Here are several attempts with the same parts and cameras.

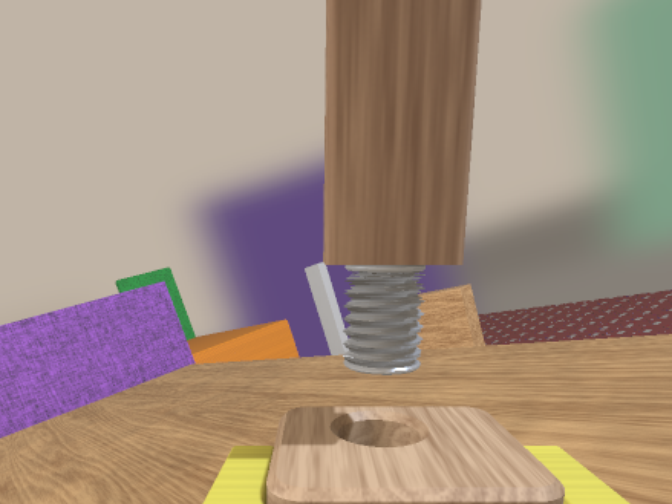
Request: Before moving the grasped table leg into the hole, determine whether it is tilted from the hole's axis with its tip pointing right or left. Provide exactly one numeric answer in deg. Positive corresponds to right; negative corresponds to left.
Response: 0

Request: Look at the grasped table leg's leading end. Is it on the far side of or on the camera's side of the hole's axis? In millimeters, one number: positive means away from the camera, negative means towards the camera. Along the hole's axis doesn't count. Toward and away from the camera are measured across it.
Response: 0.0
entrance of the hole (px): [379, 427]
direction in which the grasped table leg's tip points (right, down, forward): [0.00, 0.97, 0.25]

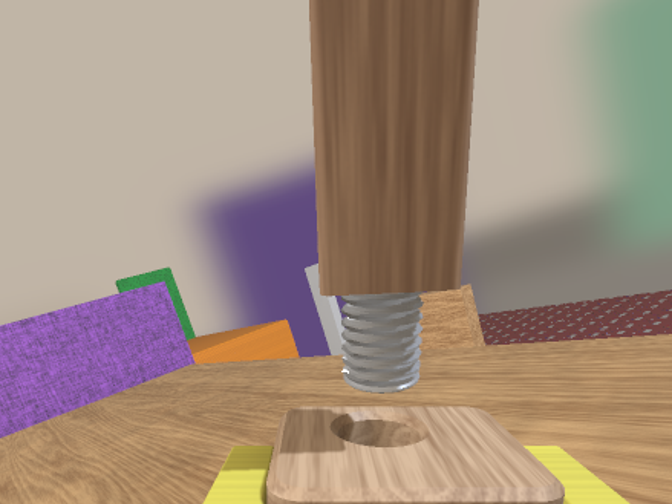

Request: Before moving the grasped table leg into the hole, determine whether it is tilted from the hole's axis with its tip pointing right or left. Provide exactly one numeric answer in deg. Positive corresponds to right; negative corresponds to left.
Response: +2

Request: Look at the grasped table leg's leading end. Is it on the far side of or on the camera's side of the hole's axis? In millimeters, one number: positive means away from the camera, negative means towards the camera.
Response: -0.1
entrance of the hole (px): [379, 427]
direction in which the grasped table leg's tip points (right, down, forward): [0.05, 0.92, 0.38]

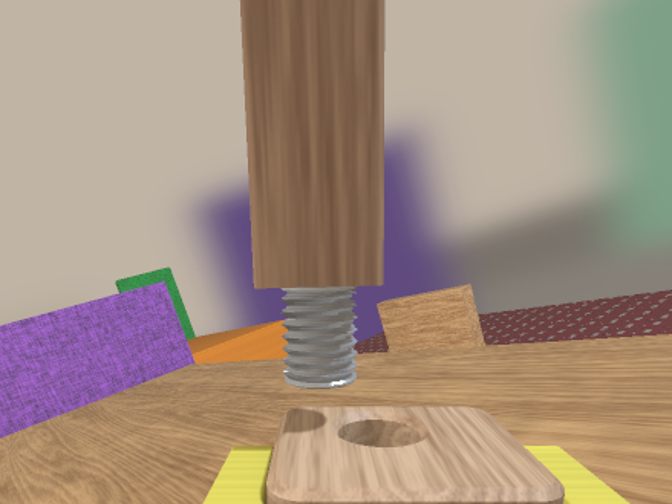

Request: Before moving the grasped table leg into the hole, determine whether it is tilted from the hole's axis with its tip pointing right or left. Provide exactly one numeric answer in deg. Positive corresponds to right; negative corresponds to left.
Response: +1

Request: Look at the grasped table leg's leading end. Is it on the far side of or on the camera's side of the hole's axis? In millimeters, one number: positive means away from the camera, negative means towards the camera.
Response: +2.6
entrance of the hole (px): [379, 427]
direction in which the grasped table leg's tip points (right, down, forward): [0.02, 0.97, 0.25]

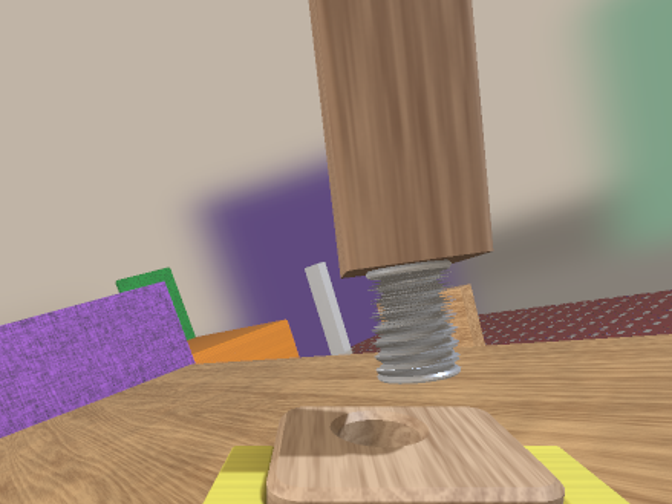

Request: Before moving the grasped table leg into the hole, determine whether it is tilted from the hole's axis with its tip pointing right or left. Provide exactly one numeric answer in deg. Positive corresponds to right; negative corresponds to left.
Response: +9

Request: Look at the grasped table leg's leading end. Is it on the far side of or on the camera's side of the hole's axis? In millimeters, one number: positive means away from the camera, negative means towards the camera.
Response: -6.2
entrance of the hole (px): [379, 427]
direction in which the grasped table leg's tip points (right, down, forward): [0.13, 0.98, 0.14]

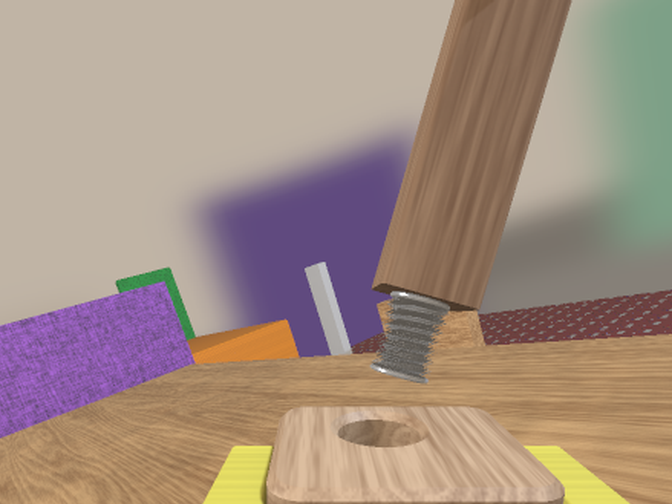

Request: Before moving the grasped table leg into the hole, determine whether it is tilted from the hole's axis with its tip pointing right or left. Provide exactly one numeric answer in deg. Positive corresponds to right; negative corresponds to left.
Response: -14

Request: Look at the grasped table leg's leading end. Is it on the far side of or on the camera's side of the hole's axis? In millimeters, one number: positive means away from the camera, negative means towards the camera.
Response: +24.4
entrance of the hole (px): [379, 427]
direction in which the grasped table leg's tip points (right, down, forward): [-0.26, 0.96, 0.10]

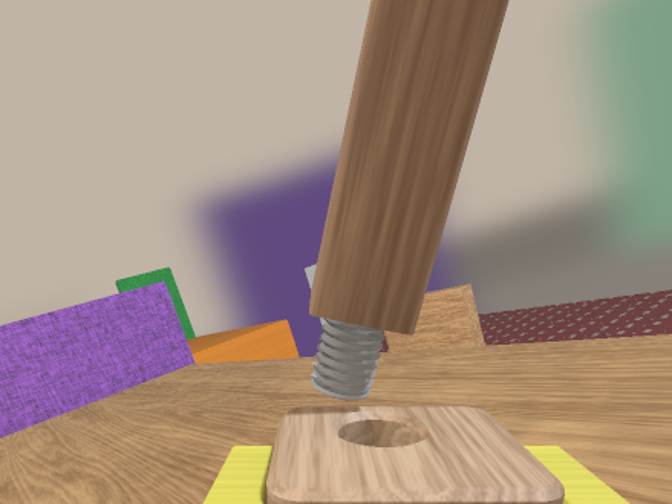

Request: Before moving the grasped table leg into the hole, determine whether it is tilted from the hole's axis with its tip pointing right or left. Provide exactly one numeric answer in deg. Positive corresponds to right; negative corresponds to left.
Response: -12

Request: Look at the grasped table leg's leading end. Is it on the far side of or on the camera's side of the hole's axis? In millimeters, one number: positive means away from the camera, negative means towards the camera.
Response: +21.2
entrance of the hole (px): [379, 427]
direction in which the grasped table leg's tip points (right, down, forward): [-0.20, 0.90, 0.38]

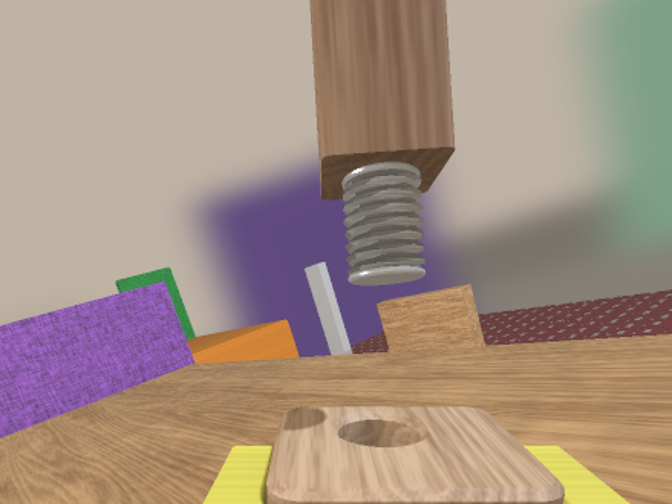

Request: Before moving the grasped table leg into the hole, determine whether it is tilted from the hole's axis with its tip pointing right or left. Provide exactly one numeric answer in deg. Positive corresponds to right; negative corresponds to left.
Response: +6

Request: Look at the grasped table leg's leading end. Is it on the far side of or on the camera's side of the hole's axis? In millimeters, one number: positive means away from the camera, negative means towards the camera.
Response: +3.0
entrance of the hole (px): [379, 427]
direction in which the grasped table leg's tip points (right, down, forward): [0.07, 1.00, 0.04]

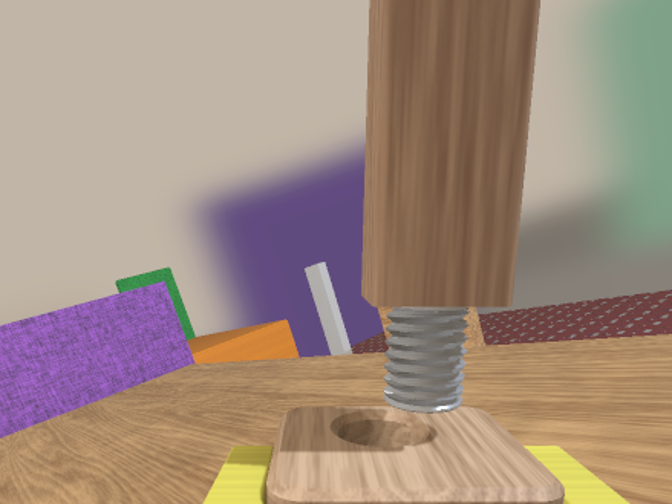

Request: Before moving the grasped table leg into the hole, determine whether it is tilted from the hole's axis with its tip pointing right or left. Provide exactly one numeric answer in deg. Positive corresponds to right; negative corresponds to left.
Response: 0

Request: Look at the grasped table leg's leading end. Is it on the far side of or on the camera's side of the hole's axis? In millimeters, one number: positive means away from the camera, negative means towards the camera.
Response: -1.0
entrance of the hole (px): [379, 427]
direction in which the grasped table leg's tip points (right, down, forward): [0.00, 0.97, 0.25]
